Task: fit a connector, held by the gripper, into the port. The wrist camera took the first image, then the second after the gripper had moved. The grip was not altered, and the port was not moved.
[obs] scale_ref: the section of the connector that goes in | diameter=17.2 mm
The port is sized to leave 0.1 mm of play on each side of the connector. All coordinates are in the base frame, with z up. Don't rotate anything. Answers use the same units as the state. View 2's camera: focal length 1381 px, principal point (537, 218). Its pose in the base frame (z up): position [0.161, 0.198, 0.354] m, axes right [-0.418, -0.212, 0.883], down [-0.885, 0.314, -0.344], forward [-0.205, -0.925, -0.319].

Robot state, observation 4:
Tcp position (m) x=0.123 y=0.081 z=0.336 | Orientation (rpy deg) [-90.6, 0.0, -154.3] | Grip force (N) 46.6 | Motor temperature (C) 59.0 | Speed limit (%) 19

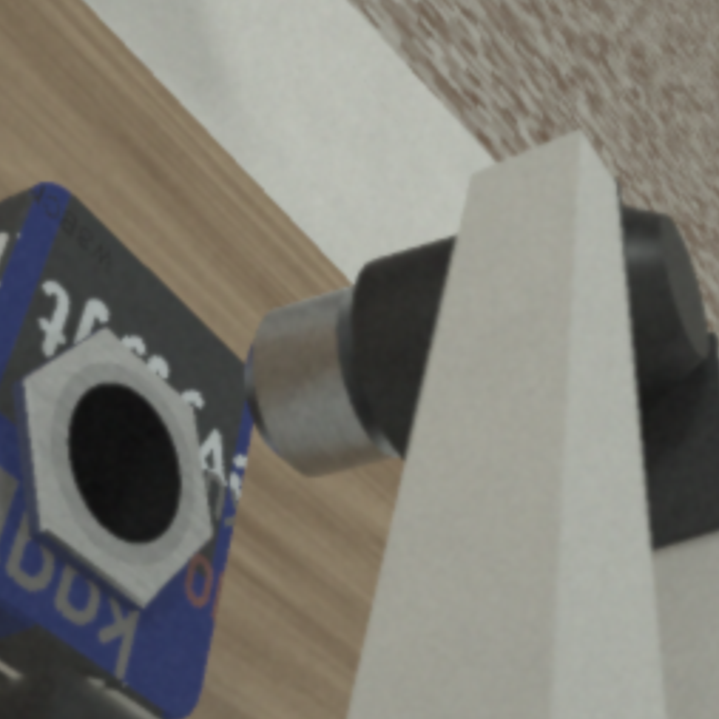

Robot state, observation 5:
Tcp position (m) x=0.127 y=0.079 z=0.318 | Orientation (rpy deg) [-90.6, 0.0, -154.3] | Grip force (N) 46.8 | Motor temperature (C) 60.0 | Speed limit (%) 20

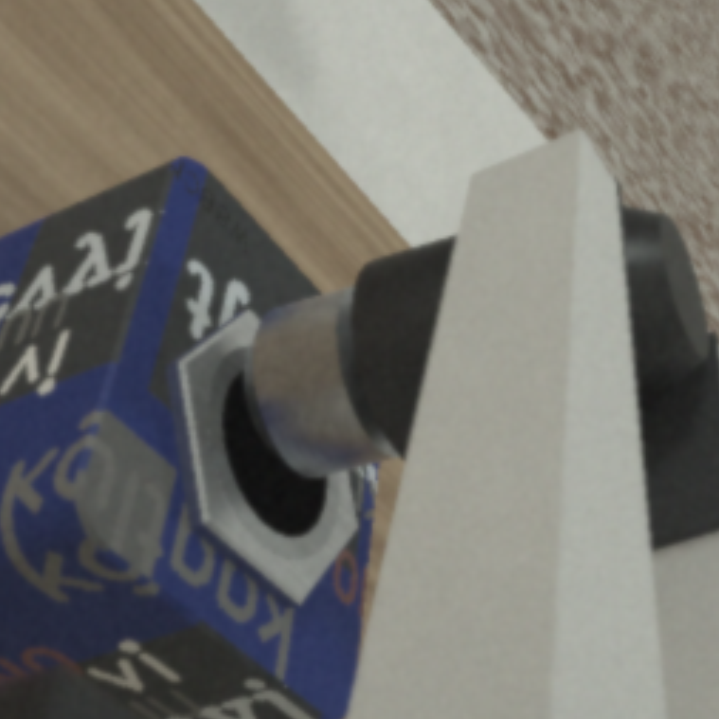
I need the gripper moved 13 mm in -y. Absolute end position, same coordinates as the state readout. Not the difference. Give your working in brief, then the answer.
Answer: Now at x=0.127 y=0.079 z=0.318
Move by x=0.000 y=-0.013 z=0.000
x: 0.127 + 0.000 = 0.127
y: 0.079 - 0.013 = 0.066
z: 0.318 + 0.000 = 0.318
Final answer: x=0.127 y=0.066 z=0.318
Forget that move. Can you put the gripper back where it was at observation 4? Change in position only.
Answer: x=-0.004 y=0.002 z=0.018
